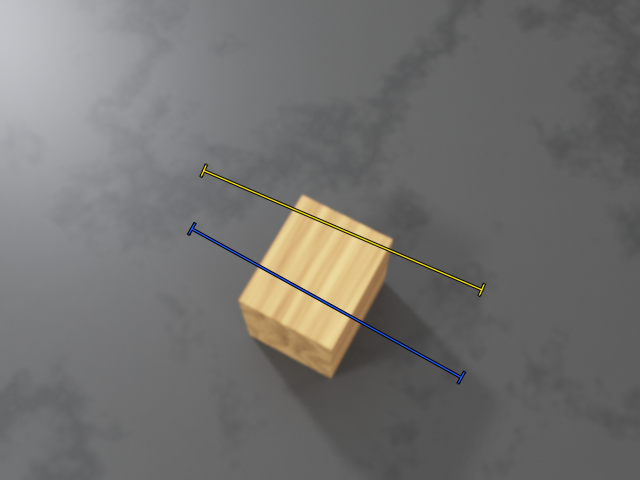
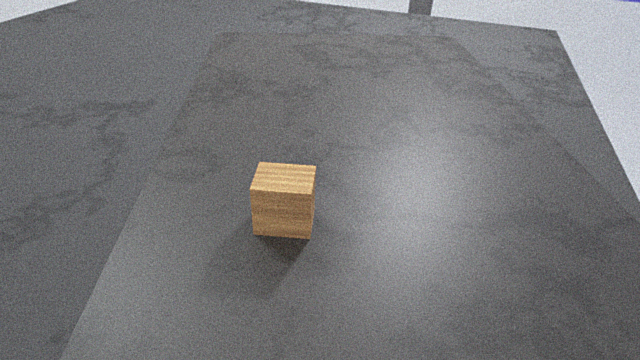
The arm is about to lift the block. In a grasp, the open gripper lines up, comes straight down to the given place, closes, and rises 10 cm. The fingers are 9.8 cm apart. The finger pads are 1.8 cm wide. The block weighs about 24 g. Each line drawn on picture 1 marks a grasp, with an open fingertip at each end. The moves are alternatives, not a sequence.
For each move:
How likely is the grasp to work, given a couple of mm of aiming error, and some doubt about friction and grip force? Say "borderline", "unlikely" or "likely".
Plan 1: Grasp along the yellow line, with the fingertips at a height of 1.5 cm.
likely
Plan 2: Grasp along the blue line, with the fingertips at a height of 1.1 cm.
likely
